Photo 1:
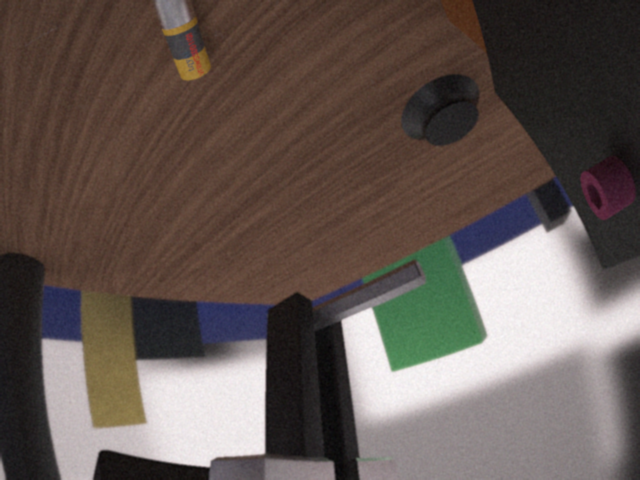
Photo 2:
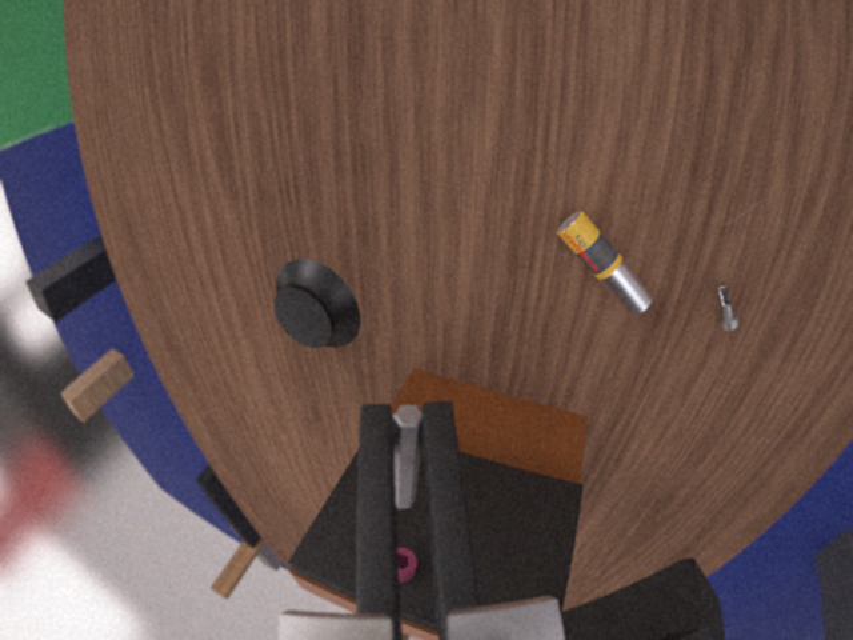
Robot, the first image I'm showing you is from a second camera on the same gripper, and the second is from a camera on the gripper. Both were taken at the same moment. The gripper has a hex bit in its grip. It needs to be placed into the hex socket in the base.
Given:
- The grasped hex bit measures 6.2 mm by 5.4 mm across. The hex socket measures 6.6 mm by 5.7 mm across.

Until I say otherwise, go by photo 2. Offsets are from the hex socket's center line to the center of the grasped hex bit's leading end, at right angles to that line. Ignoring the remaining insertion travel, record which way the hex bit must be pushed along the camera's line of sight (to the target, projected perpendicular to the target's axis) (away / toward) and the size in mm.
Toward, 3 mm
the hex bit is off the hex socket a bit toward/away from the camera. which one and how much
away, 3 mm
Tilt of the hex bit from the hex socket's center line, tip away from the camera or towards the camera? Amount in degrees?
3 degrees away
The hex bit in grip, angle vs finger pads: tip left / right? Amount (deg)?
4 degrees left
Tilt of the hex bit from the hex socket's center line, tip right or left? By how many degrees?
1 degree left
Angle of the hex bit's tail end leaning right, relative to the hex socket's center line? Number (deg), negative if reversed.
+1
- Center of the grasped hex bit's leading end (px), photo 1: (421, 270)
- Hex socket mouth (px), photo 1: (594, 195)
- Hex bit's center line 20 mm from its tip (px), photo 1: (348, 304)
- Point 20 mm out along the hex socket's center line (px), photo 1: (521, 236)
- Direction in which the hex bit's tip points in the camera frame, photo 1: [0.79, -0.45, -0.41]
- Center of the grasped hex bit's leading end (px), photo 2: (403, 500)
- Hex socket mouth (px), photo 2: (400, 561)
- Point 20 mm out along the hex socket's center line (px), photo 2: (400, 541)
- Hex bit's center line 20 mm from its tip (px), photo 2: (405, 464)
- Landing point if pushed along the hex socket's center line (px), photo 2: (402, 554)
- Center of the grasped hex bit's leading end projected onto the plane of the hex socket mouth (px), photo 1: (586, 184)
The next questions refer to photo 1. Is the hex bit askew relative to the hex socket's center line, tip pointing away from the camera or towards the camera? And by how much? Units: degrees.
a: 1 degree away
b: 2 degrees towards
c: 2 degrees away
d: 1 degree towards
c
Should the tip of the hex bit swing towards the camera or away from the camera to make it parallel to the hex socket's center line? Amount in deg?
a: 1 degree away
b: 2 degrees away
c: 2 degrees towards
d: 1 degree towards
c
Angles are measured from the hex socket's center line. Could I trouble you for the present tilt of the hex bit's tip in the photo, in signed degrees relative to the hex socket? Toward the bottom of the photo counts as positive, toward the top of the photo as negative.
-2°
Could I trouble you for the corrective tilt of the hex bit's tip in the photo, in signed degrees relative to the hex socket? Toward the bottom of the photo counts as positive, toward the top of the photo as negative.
+2°
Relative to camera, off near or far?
Far
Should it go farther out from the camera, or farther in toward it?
Farther in toward the camera, 1 mm.
